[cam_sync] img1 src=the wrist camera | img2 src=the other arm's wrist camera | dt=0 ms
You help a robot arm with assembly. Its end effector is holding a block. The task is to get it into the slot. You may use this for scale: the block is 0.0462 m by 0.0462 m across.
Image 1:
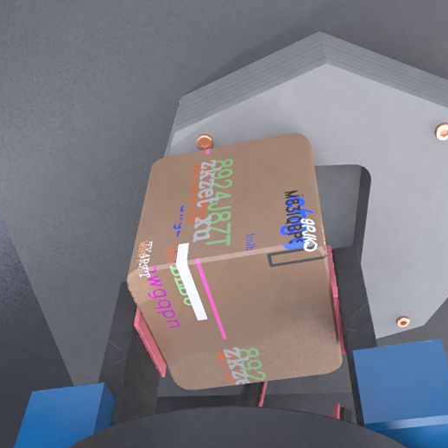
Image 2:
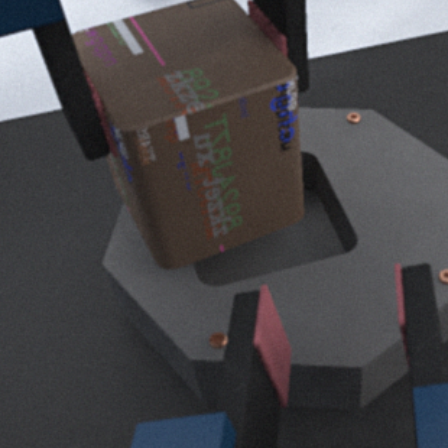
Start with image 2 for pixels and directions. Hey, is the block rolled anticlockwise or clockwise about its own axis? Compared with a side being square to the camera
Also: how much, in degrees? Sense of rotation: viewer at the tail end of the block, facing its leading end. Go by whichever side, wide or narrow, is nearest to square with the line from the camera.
anticlockwise, 14°

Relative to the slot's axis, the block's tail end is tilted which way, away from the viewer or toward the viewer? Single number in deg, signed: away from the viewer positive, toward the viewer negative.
0

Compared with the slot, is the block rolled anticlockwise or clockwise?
anticlockwise

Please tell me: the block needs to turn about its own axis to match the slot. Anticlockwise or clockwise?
clockwise

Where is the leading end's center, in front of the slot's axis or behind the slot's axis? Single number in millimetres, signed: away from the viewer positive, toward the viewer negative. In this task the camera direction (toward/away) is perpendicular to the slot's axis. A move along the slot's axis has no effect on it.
8.1

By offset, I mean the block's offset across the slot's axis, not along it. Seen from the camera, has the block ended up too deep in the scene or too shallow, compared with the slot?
Too deep
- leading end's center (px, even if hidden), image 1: (243, 211)
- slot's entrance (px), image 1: (288, 232)
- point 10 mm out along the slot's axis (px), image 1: (290, 253)
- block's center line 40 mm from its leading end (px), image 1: (241, 304)
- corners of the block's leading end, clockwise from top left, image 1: (149, 161), (306, 131), (324, 254), (192, 275)
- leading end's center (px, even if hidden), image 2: (208, 198)
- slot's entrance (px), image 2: (261, 213)
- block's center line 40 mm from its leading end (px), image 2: (184, 82)
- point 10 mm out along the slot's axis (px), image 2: (258, 188)
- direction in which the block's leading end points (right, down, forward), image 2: [0.01, 0.59, 0.81]
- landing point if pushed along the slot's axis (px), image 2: (208, 202)
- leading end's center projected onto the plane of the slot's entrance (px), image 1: (243, 208)
